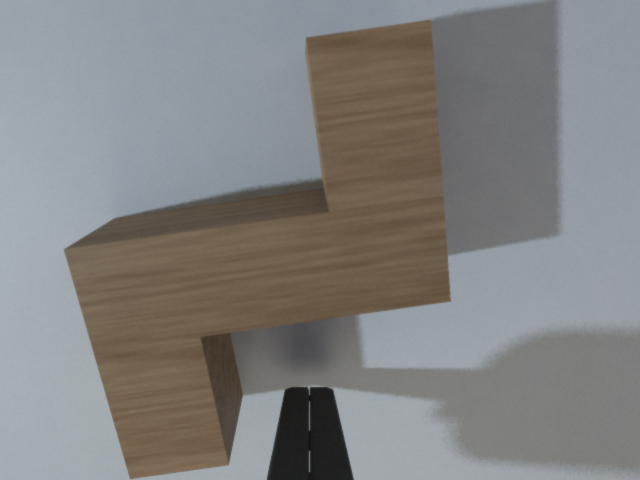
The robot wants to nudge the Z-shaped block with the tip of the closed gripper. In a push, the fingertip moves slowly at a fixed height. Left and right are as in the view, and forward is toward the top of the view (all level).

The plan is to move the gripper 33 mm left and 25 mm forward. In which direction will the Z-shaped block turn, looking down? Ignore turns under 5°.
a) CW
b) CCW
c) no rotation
a

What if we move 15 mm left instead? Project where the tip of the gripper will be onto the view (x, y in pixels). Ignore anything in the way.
[257, 393]
